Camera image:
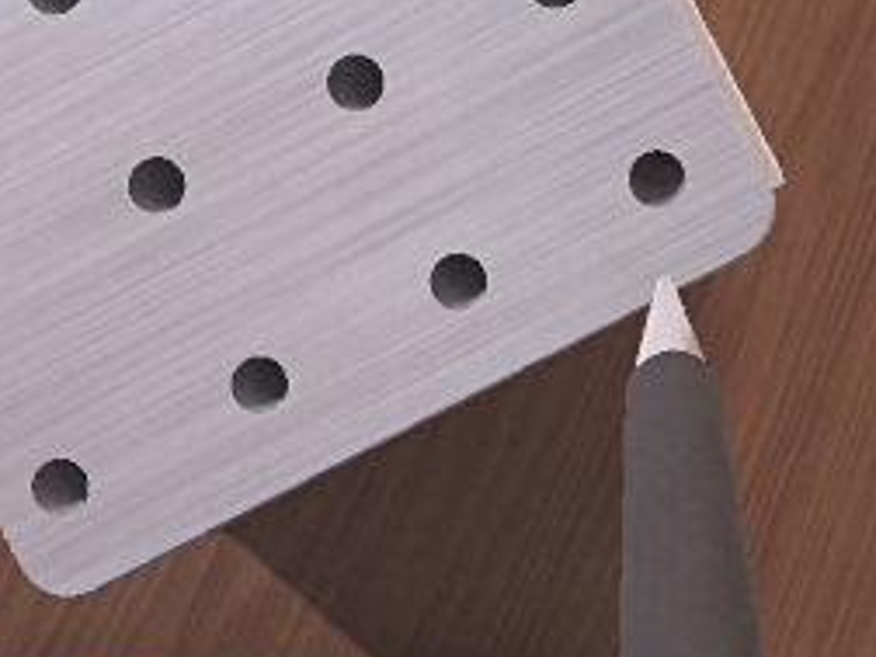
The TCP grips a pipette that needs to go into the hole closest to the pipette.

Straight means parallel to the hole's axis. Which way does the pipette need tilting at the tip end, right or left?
Right
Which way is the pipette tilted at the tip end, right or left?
Left
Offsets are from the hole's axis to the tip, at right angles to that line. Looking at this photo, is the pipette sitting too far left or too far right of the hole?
It's sitting too far right.
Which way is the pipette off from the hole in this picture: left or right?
right
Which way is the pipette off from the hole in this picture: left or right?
right
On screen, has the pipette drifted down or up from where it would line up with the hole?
Down
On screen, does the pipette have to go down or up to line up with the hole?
Up
